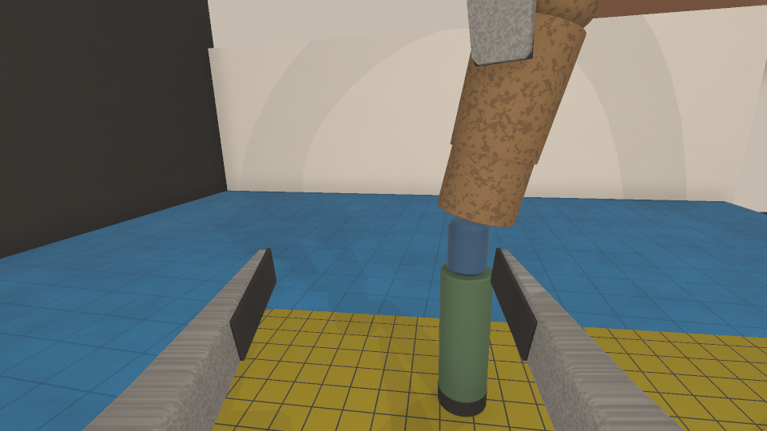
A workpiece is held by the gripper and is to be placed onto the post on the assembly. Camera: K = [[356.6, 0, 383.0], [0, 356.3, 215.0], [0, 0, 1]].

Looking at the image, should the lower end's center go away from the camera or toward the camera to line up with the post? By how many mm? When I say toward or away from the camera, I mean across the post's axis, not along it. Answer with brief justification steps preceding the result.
Lower end at (474, 212), post at (468, 221)
Gap along the axis ≈ 15.5 mm
Pushed straight on, it lands at (473, 255)
Its miss has a component of 33.3 px toward the camera
Scale that way ≈ 0.75 px/mm
Offset = 33.3 / 0.75 = 44.4 mm
=> Away, 44.4 mm

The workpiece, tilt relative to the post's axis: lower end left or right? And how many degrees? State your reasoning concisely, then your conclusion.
Lower end at (474, 212)
30 mm back along its center line: (501, 124)
If it were straight, that would be at (478, 122)
The difference has a component of 22.5 px right
At about 3.26 px/mm, that's 22.5 / 3.26 = 6.9 mm
Its top leans asin(6.9 / 30) = 13° that way, so its lower end points left
=> Left, 13°
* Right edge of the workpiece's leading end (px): (514, 223)
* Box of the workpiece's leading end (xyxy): [437, 200, 514, 227]
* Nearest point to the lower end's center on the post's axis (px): (469, 188)
